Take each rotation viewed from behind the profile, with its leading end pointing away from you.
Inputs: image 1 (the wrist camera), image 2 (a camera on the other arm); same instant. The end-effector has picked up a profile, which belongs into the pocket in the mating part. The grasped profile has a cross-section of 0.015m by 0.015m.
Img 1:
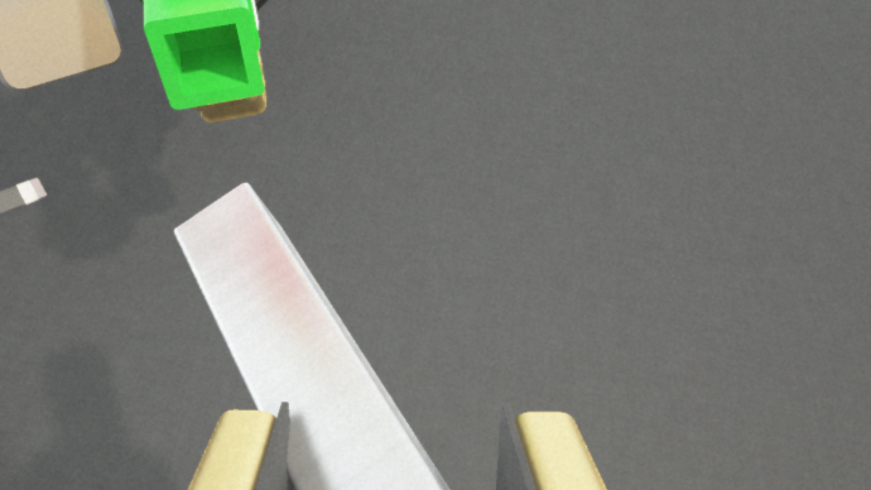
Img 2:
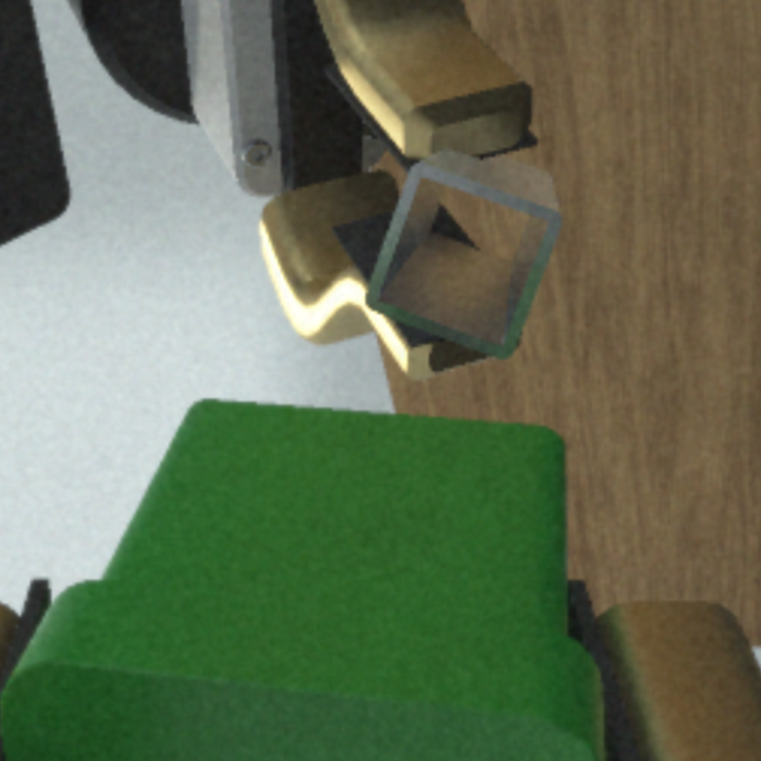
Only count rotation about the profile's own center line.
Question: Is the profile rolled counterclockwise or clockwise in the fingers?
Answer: Counterclockwise
